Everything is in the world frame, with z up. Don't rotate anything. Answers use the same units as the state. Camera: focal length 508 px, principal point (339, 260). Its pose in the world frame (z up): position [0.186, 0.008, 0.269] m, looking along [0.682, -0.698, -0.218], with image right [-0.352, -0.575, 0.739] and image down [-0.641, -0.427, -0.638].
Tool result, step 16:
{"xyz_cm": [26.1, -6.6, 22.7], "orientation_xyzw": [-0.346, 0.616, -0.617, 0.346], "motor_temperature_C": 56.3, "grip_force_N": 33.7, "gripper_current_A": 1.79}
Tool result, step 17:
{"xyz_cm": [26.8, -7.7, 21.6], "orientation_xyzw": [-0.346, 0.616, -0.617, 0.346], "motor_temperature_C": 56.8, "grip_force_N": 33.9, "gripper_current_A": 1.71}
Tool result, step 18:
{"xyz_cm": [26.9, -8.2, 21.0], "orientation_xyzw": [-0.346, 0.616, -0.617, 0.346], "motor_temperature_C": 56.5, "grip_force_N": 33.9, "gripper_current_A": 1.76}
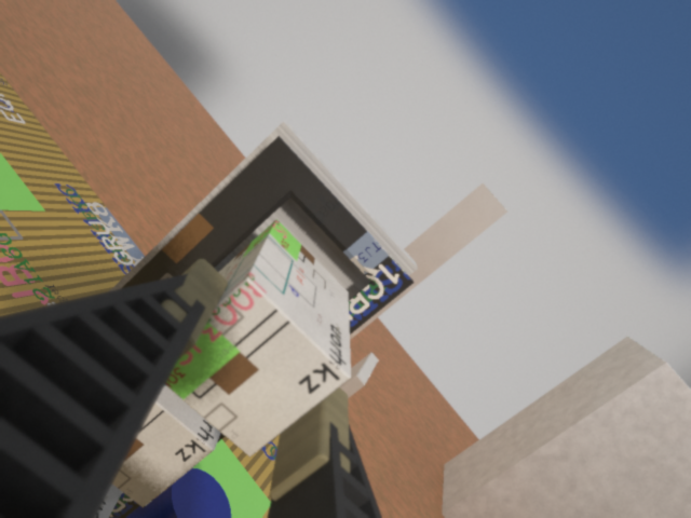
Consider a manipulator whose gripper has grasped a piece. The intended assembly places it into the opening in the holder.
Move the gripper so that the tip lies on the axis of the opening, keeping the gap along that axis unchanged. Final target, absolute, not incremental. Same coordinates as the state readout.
[26.7, -8.5, 21.2]

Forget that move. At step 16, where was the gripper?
[26.1, -6.6, 22.7]
